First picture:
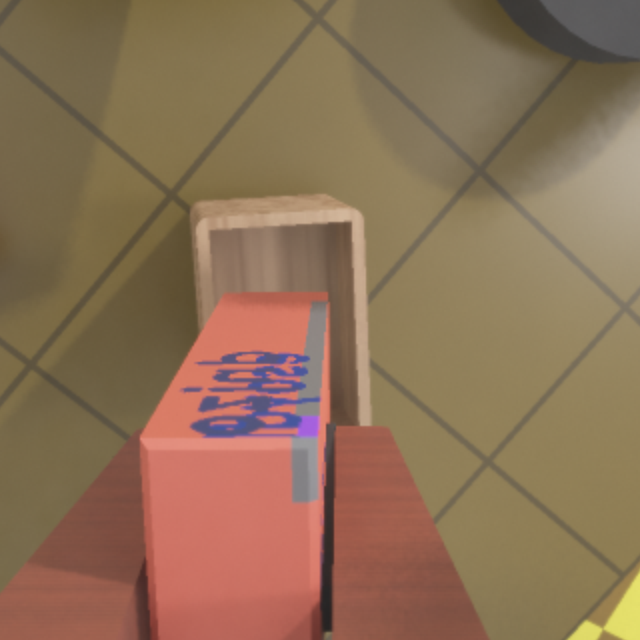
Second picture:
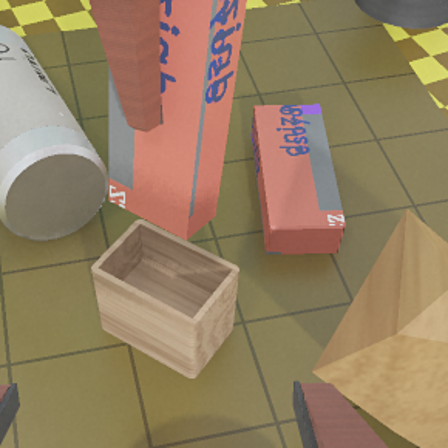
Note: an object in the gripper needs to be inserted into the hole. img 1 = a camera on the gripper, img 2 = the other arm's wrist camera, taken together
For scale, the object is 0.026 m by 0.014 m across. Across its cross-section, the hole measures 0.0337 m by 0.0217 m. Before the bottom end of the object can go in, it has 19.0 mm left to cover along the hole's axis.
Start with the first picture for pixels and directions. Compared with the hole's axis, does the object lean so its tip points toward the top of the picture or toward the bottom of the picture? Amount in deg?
up, 0.8°
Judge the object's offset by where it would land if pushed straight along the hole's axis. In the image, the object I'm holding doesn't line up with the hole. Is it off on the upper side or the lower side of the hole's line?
lower
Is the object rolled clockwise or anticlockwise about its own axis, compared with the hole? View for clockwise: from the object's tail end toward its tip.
clockwise
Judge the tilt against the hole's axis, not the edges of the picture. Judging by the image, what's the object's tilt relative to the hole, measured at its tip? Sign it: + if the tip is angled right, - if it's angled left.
9.4°
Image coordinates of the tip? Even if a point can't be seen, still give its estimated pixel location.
(278, 384)
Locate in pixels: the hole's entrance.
(286, 334)
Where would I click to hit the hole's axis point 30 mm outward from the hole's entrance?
(313, 380)
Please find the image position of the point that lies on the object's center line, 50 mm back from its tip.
(250, 516)
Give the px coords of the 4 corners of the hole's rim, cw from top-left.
(208, 229), (351, 221), (359, 433), (224, 444)
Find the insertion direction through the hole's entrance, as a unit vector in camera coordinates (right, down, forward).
[-0.14, -0.25, 0.96]
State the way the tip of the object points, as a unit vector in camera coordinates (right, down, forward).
[0.02, -0.27, 0.96]
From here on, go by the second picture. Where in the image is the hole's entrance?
(165, 268)
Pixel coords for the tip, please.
(162, 210)
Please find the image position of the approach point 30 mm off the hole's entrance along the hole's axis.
(162, 191)
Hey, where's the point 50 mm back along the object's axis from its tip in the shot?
(175, 21)
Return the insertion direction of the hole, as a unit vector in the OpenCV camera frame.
[0.00, 0.54, 0.84]
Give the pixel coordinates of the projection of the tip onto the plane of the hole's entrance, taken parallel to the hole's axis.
(163, 257)
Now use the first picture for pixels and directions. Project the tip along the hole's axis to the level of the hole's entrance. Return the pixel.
(265, 354)
